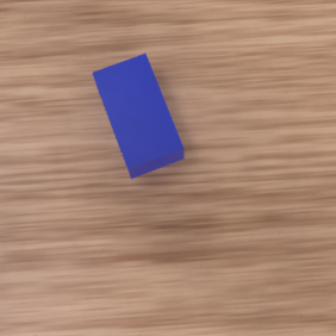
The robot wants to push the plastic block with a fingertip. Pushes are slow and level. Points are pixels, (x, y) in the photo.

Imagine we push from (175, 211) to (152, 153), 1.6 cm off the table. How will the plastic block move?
It slides along with almost no turn.

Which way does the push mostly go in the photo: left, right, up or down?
up
